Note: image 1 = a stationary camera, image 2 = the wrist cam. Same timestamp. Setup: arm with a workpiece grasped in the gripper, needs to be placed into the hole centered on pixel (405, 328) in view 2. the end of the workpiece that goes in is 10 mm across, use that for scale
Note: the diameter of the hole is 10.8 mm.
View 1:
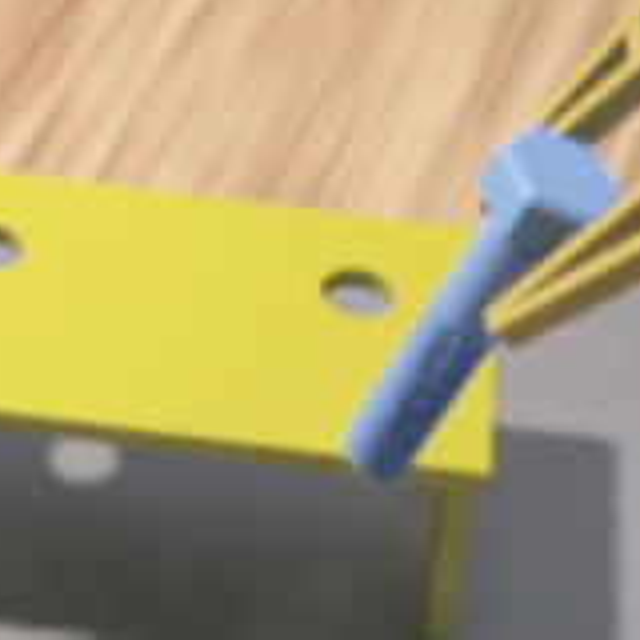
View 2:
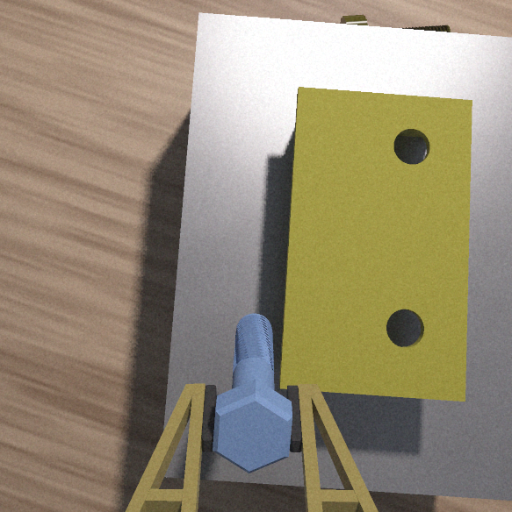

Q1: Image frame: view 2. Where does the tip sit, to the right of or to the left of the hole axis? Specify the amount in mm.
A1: left, 43 mm

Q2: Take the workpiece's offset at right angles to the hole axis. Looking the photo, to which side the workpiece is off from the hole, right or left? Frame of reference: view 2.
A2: Left

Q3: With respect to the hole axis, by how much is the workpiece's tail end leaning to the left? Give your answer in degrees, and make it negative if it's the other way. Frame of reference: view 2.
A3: 3

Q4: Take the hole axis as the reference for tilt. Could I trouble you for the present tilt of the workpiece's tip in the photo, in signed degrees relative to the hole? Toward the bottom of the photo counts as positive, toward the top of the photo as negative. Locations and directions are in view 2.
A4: -20°

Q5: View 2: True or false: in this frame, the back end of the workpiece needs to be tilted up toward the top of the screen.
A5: True
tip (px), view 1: [373, 453]
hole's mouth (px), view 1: [358, 292]
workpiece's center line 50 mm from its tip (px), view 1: [549, 193]
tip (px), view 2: [254, 329]
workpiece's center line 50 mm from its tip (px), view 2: [252, 426]
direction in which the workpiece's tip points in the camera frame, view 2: [0.03, -0.20, 0.98]
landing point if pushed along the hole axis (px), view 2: [252, 328]
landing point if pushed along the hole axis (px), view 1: [367, 501]
